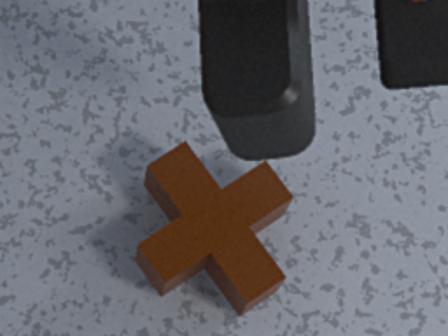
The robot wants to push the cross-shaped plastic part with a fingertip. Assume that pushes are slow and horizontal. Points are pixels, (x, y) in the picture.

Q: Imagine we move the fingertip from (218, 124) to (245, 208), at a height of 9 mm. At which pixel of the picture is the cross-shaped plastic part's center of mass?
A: (212, 229)

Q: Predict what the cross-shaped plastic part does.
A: It slides, and turns clockwise by about 20° (seen from above).
